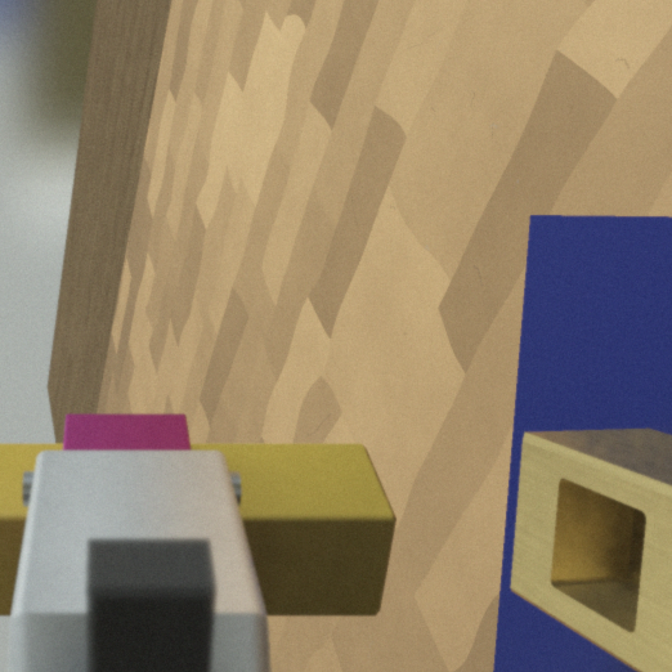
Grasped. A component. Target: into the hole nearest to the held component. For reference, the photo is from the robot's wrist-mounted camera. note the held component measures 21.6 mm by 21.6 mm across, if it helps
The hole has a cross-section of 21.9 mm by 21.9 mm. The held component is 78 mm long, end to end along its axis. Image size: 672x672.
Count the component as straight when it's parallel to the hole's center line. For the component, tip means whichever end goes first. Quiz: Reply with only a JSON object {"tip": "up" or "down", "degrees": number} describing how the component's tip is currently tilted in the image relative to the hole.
{"tip": "down", "degrees": 3}
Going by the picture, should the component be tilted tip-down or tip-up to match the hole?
tip-up
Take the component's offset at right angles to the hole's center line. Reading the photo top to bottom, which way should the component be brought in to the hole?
Toward the bottom
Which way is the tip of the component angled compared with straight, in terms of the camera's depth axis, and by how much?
Toward the camera, 12°
